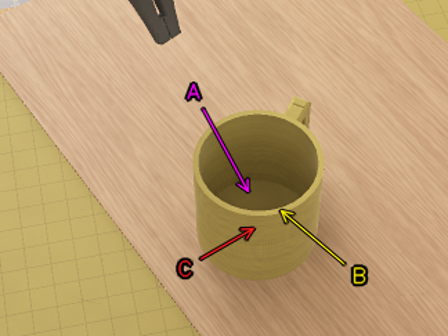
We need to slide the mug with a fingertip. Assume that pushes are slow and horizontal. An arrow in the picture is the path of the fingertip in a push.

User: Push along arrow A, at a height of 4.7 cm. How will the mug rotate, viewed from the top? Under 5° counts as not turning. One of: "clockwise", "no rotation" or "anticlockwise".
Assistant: anticlockwise
